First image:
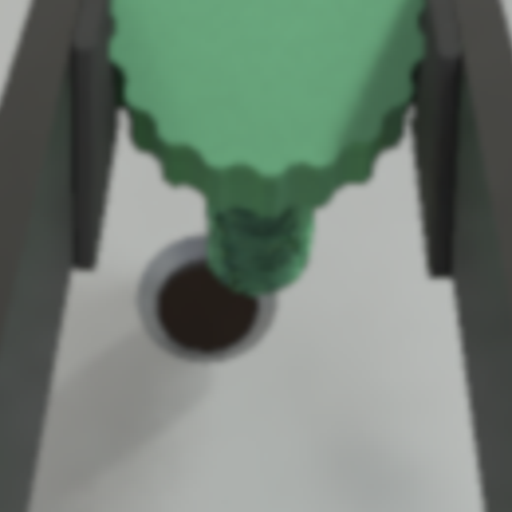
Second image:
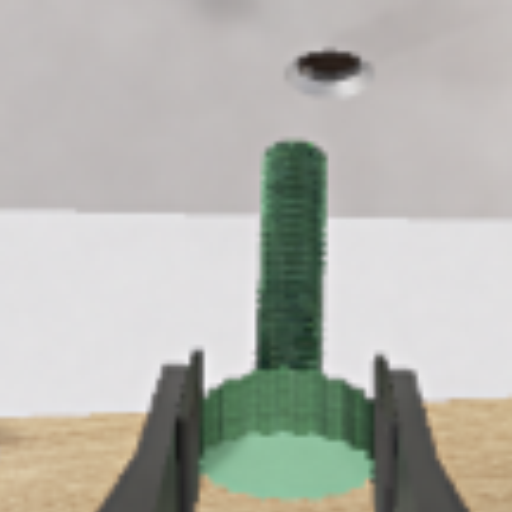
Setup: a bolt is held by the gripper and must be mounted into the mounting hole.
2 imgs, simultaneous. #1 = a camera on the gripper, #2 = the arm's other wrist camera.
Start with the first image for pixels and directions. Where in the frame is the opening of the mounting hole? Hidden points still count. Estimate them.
(207, 297)
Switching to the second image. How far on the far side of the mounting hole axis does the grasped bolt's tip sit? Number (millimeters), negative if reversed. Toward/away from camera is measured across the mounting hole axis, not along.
-1.5
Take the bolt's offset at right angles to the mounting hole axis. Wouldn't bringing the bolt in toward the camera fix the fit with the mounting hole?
No
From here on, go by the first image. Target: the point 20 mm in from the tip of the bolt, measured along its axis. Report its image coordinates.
(263, 147)
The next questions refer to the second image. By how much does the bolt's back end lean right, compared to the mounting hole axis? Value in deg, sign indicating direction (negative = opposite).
0
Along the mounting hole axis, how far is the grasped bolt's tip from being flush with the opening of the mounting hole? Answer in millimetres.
12.2 mm
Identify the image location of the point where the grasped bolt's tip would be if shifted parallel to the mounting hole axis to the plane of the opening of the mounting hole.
(296, 68)
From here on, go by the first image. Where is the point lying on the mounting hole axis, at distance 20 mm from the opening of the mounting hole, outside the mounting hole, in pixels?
(204, 178)
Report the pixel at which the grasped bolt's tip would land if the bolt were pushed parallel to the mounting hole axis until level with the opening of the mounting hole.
(258, 316)
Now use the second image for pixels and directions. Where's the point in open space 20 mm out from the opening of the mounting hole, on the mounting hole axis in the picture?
(327, 222)
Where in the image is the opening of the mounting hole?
(329, 75)
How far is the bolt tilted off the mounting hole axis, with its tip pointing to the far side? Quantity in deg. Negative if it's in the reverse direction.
7
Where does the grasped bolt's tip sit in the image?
(294, 157)
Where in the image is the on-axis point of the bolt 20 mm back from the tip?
(290, 304)
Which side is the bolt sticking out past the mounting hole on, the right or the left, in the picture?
left
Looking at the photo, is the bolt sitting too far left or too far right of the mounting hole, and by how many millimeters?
Too far left, 4.0 mm
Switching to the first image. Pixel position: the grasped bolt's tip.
(259, 246)
